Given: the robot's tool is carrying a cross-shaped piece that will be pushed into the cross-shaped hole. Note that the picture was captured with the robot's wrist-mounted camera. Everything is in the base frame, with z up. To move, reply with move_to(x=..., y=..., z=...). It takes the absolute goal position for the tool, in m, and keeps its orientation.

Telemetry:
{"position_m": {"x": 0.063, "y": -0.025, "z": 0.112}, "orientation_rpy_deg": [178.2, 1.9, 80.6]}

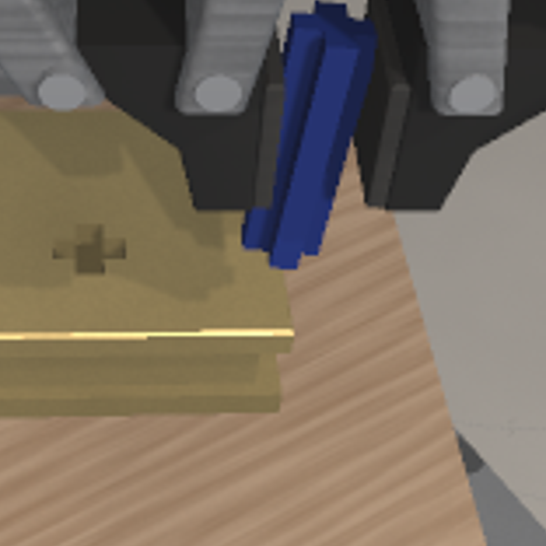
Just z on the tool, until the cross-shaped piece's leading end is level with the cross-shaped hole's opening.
move_to(x=0.063, y=-0.025, z=0.102)
